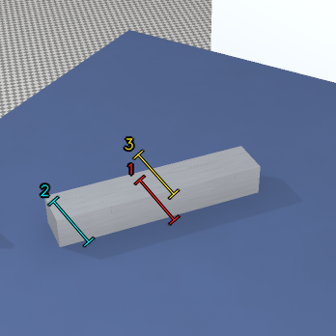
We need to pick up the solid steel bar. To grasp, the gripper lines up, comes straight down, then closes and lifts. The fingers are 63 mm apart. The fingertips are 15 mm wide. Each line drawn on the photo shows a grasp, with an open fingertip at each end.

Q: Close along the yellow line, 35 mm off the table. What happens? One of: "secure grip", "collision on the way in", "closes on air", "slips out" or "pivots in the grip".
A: closes on air
